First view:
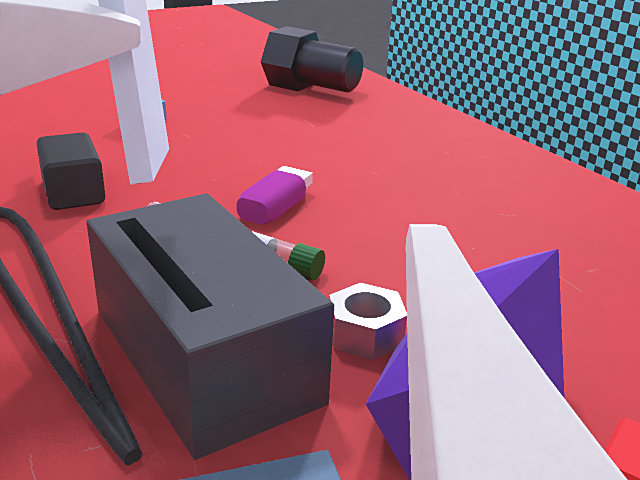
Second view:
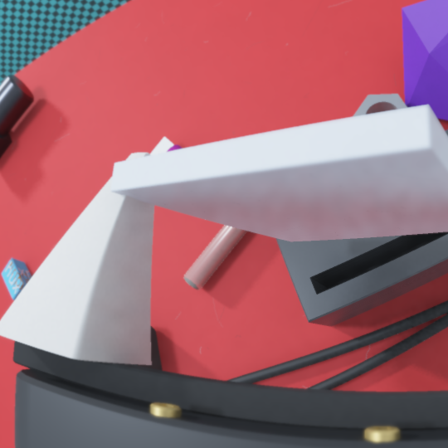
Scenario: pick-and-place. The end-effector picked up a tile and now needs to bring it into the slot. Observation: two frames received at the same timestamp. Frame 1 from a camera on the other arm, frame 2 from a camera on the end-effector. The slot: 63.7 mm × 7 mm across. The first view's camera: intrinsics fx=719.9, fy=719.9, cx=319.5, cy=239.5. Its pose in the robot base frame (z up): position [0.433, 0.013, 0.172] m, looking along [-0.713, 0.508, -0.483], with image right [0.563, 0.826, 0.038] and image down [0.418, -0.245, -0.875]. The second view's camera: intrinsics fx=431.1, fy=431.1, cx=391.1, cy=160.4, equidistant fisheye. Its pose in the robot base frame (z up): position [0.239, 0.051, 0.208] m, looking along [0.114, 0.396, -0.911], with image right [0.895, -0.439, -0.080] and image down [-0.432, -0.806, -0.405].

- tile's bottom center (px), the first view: [152, 164]
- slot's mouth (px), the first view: [159, 259]
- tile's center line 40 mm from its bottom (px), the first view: [129, 25]
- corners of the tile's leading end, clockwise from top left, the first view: [152, 151], [169, 149], [153, 181], [130, 184]
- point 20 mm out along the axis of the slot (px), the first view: [155, 203]
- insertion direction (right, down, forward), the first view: [-0.04, 0.87, 0.48]
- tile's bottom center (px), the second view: [382, 226]
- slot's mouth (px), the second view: [391, 250]
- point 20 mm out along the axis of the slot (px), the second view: [386, 237]
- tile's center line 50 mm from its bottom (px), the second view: [292, 186]
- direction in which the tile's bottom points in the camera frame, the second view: [0.32, 0.29, 0.90]
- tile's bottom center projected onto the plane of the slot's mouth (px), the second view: [391, 250]
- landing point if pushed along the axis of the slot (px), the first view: [160, 259]
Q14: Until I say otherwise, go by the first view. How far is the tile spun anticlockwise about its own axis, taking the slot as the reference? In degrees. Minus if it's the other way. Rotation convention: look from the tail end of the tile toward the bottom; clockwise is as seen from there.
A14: -25
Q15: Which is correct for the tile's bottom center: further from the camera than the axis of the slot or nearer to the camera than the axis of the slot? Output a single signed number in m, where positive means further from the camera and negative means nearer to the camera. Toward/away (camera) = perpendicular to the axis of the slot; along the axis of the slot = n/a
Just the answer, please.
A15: 0.0000
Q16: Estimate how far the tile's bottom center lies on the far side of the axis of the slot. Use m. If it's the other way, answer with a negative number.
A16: 0.0000
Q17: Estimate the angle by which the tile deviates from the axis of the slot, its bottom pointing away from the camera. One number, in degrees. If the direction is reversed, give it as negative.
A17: -15
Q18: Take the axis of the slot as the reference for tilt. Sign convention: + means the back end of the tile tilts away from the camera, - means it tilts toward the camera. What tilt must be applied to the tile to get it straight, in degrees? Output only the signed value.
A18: -15
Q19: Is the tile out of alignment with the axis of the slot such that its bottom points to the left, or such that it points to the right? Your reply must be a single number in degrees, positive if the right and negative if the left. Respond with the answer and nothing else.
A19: 5
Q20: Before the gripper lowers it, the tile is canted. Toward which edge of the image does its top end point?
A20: Left
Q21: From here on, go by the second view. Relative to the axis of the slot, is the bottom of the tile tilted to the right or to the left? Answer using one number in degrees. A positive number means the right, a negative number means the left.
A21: 14
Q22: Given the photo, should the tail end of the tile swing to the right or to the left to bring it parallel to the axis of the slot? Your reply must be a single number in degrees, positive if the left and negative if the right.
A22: -14
